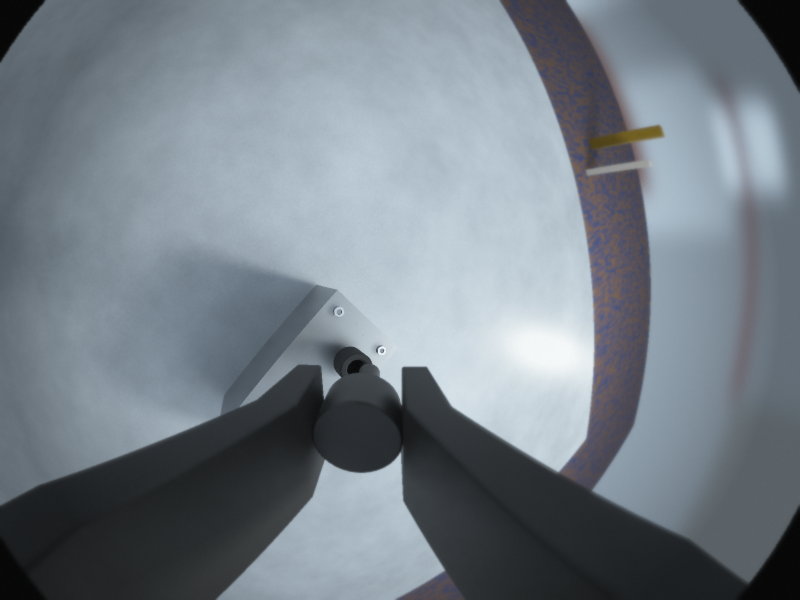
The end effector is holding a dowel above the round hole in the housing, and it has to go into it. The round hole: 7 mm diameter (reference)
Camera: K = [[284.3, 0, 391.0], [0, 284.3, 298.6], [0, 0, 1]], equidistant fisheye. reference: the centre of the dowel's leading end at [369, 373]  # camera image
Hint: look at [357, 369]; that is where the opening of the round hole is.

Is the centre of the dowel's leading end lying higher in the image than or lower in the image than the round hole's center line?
Higher

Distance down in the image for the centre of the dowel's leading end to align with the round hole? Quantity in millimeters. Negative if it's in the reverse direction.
2.6

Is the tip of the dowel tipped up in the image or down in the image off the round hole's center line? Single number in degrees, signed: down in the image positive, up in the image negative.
-1.3

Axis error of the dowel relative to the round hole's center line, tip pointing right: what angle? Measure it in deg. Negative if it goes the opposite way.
26.6

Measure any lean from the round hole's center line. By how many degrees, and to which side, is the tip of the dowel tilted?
26.6° to the right
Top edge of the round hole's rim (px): [356, 360]
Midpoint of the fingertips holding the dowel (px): [362, 411]
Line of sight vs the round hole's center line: 27.9 degrees
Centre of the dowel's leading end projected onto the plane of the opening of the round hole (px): [356, 362]
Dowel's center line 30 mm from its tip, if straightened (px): [421, 416]
